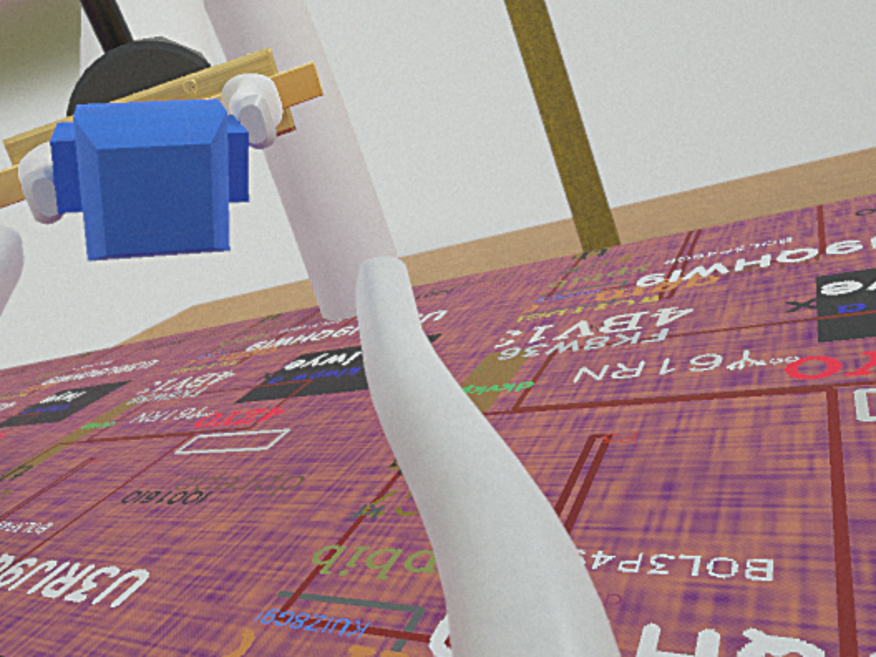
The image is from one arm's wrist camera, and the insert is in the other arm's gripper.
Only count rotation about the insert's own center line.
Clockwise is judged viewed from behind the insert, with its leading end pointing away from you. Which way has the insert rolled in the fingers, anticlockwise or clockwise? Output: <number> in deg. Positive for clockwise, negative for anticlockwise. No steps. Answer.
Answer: -17
